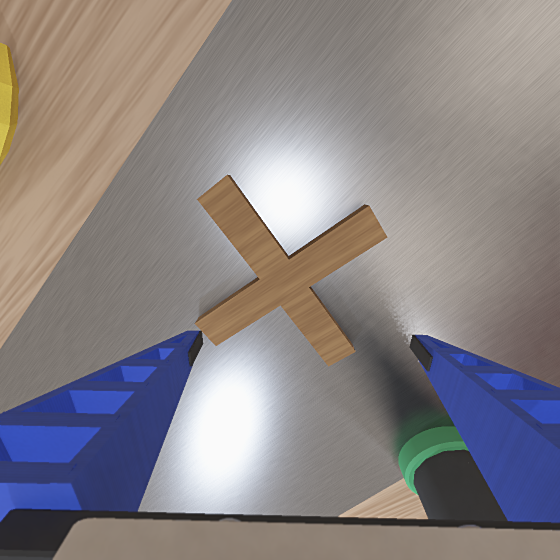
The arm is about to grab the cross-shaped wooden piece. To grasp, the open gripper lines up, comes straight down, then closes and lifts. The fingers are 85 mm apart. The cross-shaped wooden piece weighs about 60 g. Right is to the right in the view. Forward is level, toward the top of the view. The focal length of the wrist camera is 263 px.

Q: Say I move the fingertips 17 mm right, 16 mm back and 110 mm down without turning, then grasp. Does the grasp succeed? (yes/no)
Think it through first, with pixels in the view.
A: Open fingertips: (263, 279) and (367, 280)
Their height above the table: 3 mm
Way in: a finger hits the cross-shaped wooden piece at (262, 286).
Answer: no

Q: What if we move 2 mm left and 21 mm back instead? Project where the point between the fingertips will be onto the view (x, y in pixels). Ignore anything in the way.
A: (299, 380)
